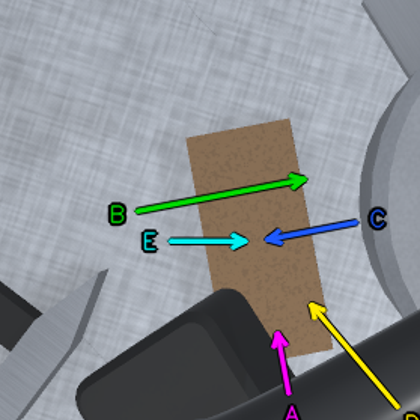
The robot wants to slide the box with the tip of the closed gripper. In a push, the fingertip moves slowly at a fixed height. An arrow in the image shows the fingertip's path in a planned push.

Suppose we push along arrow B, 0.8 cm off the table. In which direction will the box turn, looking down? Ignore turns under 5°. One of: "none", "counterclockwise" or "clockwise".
clockwise

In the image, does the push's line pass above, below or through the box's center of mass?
Above it

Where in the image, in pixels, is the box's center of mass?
(260, 241)

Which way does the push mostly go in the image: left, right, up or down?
right
